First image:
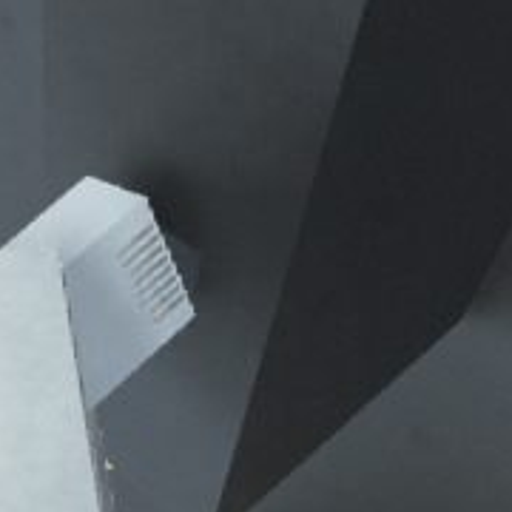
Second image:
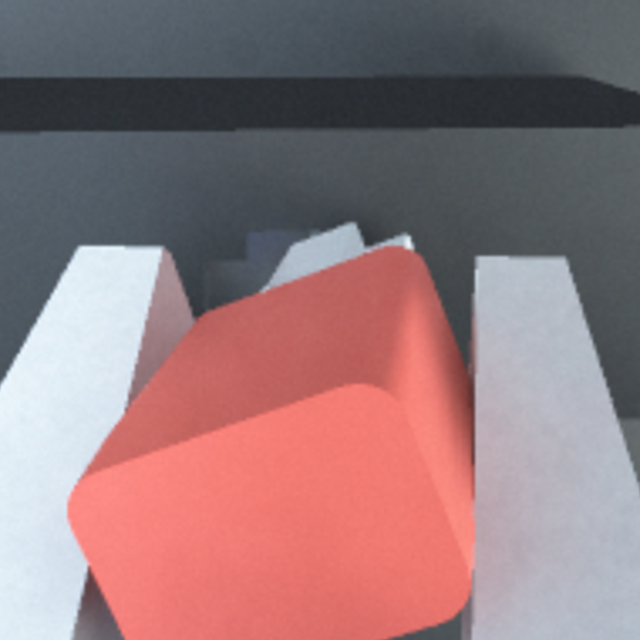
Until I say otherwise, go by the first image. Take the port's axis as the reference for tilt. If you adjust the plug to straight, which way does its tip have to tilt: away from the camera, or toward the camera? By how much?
Away from the camera, 10 degrees
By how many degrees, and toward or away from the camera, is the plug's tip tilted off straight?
10 degrees, toward the camera.
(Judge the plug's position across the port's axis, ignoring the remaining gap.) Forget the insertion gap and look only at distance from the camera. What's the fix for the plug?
Move it away from the camera.
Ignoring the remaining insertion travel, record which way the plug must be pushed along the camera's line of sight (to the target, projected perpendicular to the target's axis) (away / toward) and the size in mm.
Away, 3.9 mm
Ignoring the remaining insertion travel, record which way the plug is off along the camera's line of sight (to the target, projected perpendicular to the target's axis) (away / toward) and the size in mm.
Toward, 3.9 mm
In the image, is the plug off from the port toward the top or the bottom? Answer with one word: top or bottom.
top
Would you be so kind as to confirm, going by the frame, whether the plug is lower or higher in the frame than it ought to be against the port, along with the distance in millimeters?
Higher, 3.1 mm
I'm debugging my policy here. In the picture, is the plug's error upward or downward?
Upward
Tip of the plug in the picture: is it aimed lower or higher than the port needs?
higher
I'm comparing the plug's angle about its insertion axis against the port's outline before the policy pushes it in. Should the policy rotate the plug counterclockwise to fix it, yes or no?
No.
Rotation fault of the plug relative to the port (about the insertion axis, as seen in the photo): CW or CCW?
CCW
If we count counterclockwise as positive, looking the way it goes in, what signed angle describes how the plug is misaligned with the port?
22°
